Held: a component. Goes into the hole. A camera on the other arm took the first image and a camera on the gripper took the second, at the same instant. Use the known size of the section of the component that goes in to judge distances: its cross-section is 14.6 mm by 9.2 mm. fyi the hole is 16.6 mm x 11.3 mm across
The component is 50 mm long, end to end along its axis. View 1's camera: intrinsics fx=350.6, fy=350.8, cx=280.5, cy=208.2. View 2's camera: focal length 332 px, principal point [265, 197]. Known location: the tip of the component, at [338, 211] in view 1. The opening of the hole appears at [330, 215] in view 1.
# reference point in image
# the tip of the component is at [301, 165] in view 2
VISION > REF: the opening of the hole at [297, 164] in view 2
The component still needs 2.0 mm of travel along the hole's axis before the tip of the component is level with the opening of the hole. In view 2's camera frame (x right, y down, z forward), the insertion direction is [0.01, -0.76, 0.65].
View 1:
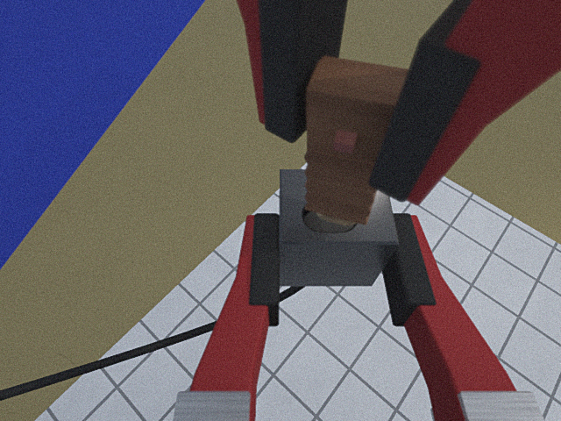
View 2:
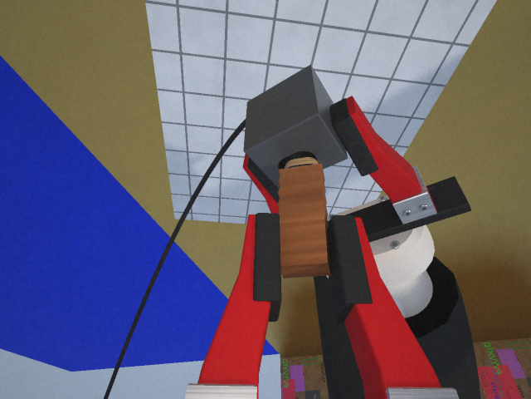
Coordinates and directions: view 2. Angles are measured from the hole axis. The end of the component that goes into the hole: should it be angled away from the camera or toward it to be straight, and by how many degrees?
Away from the camera, 3°

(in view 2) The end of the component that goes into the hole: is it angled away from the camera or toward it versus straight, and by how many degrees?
Toward the camera, 3°

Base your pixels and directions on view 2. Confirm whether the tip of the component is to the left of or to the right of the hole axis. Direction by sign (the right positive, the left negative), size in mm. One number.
1.9

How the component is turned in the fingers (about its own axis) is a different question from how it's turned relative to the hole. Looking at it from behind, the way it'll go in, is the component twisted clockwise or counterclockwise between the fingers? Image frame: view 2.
counterclockwise

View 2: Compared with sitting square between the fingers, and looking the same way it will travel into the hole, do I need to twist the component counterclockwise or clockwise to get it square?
clockwise

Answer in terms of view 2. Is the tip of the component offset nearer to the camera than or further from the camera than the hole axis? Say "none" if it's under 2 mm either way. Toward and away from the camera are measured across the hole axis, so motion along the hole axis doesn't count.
none

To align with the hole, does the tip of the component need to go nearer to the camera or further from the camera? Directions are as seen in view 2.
Further

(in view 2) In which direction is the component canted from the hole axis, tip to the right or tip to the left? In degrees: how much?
3° right

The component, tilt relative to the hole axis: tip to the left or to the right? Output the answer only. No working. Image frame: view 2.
Right

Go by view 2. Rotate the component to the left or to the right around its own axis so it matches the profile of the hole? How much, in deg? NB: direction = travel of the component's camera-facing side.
19° left

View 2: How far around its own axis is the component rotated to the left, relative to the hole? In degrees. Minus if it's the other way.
-19
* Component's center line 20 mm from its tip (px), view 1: [344, 172]
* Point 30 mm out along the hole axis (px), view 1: [345, 151]
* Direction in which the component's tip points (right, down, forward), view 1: [0.07, 0.50, 0.86]
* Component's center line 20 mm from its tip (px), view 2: [302, 202]
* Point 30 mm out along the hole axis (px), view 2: [301, 218]
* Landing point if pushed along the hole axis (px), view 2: [301, 161]
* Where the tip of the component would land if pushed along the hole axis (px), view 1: [337, 214]
